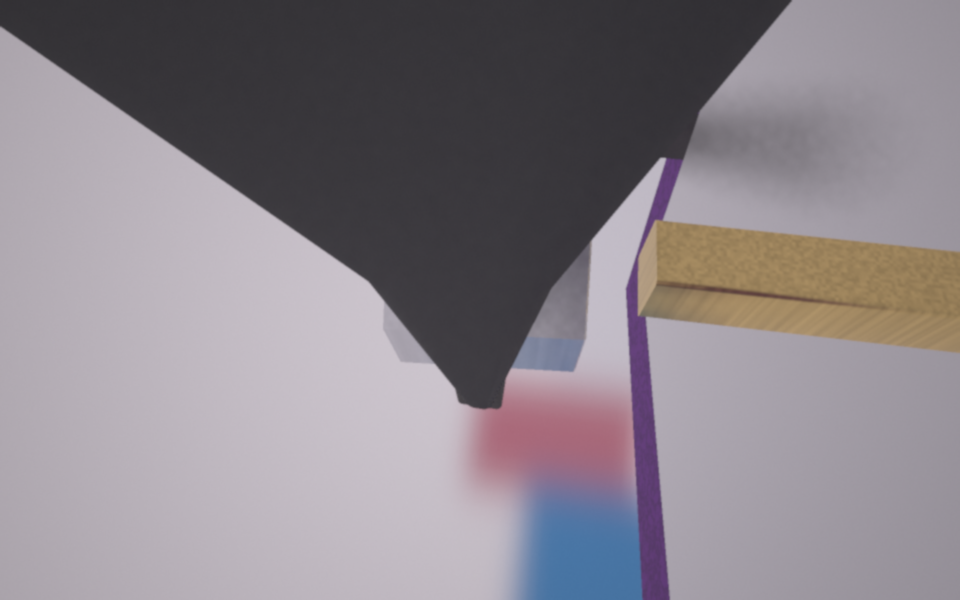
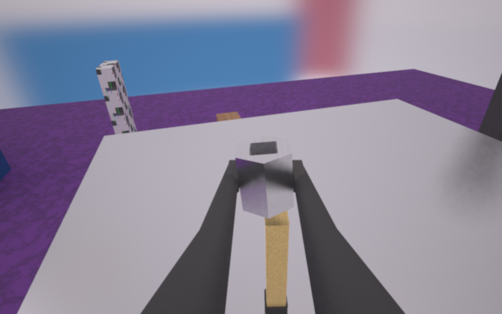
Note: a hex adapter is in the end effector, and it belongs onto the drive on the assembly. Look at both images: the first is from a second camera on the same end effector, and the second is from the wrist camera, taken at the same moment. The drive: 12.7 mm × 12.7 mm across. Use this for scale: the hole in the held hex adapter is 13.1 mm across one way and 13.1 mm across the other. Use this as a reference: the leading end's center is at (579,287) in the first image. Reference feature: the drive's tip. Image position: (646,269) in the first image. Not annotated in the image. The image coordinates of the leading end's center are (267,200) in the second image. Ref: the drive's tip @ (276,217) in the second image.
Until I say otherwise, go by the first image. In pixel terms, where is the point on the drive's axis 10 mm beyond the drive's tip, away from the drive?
(588,262)
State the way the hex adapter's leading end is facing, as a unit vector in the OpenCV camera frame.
[1.00, 0.05, -0.05]
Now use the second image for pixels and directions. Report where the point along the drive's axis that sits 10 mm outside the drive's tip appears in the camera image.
(276,202)
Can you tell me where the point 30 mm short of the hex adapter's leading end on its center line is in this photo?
(263,149)
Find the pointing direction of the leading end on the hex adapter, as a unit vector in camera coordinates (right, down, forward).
[0.09, 0.88, 0.48]
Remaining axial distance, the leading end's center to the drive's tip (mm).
11 mm
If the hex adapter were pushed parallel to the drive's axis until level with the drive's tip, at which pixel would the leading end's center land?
(268,216)
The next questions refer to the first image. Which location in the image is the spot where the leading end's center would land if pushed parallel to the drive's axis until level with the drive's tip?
(645,294)
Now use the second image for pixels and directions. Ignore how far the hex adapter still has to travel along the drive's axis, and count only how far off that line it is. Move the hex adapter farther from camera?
No
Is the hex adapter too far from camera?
Yes
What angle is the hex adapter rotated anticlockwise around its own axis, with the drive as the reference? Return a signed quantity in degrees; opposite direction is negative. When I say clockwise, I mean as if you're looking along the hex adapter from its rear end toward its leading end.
-1
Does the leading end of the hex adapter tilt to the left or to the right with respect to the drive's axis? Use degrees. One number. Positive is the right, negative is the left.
4
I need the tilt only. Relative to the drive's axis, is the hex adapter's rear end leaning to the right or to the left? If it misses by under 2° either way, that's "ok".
left
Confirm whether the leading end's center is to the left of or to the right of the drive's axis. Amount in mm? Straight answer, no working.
left, 5 mm
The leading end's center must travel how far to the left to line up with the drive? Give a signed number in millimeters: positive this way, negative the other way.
-5
